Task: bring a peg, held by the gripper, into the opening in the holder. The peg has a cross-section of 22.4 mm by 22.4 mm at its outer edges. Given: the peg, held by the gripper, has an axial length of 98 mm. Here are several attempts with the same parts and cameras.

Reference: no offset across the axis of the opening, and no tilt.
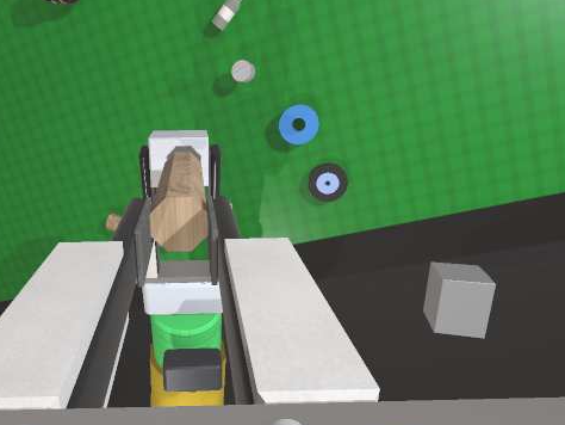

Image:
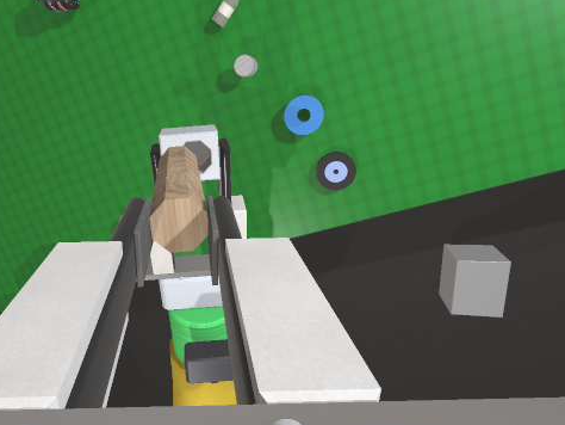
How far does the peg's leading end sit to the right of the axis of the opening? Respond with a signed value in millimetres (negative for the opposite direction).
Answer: -10
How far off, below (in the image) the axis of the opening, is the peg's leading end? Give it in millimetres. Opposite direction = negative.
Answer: -1
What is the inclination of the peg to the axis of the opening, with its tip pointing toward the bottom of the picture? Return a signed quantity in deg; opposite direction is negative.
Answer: -2
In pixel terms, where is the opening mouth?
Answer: (194, 158)
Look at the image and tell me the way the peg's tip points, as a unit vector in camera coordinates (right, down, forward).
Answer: [-0.04, -0.37, 0.93]

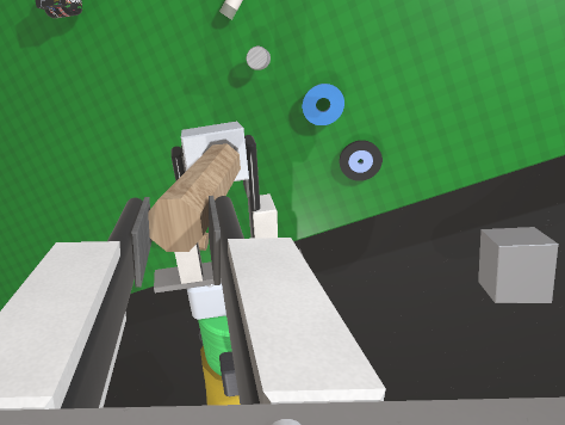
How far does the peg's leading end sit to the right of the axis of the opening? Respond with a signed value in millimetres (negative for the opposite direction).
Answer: 0
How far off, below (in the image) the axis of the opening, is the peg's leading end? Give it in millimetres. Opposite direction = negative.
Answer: 0
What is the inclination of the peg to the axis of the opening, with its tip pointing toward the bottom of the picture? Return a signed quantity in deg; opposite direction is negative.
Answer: -3
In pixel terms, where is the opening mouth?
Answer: (220, 158)
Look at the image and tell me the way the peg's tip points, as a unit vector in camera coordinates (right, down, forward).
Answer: [0.25, -0.38, 0.89]

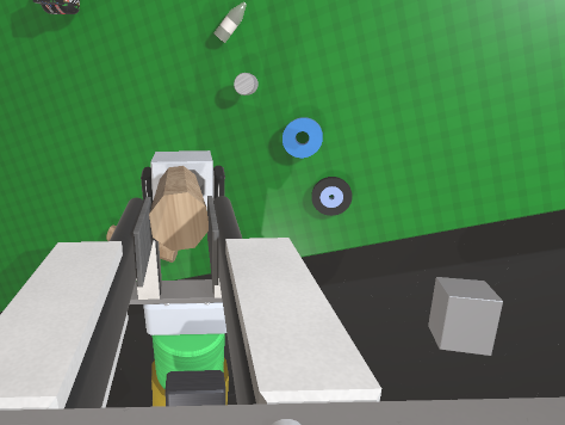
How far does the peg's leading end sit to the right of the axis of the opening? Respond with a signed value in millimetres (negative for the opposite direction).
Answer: -5
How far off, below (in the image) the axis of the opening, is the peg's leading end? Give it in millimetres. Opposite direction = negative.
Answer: -5
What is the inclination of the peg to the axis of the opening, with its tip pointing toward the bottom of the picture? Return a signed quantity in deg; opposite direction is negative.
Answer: +6
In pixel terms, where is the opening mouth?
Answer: (187, 187)
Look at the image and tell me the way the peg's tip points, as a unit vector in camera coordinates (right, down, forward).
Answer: [-0.04, -0.24, 0.97]

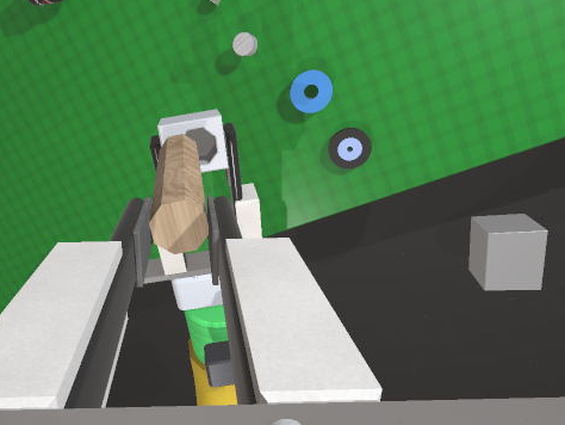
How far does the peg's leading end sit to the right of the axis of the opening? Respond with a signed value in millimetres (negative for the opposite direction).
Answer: -12
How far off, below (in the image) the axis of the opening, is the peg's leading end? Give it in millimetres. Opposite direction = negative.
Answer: +2
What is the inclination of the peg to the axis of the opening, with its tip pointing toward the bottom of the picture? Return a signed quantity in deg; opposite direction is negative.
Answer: -6
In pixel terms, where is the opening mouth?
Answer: (198, 147)
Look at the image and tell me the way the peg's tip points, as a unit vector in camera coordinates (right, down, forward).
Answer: [-0.04, -0.45, 0.89]

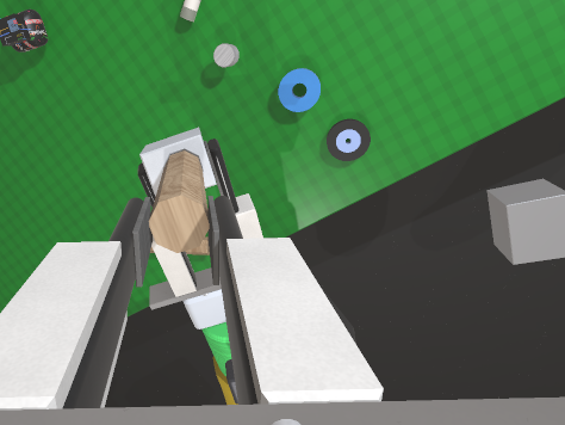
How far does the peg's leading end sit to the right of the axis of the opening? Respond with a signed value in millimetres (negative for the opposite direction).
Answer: 0
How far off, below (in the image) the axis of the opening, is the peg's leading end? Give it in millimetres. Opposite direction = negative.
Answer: 0
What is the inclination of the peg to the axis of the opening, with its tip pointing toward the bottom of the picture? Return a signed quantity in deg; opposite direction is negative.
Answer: 0
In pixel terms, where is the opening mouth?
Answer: (183, 169)
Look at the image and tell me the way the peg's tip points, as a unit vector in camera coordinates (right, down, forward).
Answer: [-0.01, -0.33, 0.94]

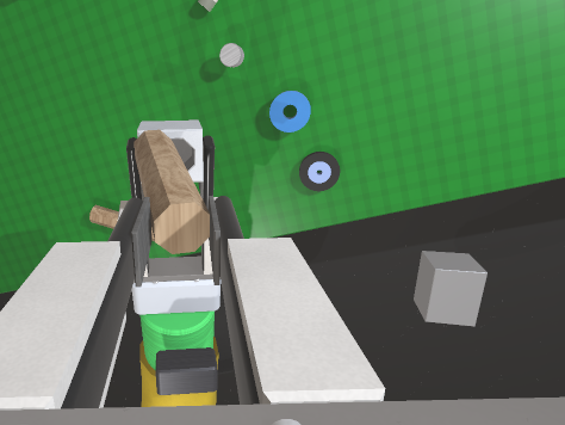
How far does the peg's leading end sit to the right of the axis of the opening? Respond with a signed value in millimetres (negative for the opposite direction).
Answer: -13
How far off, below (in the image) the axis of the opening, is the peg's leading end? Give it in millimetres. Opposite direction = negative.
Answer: -7
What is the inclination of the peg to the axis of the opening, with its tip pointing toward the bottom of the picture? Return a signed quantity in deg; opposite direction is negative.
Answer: -7
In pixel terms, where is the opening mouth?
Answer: (175, 157)
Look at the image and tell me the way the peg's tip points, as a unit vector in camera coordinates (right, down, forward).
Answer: [-0.21, -0.47, 0.86]

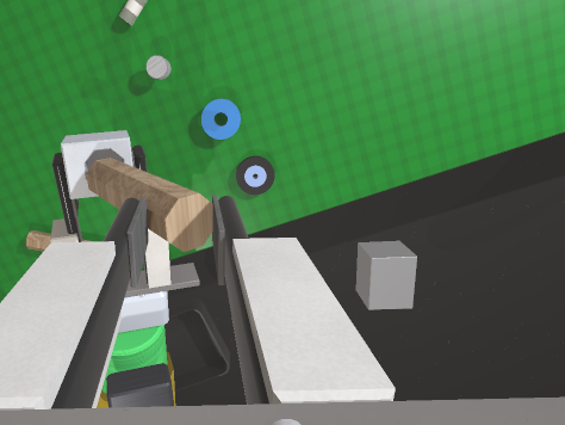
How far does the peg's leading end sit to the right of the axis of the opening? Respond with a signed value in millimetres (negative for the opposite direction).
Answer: 0
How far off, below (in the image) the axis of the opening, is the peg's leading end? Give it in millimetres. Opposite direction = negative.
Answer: +4
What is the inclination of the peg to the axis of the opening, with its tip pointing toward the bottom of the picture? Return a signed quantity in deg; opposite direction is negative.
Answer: +1
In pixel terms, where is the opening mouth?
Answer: (104, 169)
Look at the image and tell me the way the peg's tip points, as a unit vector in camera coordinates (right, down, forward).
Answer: [-0.52, -0.27, 0.81]
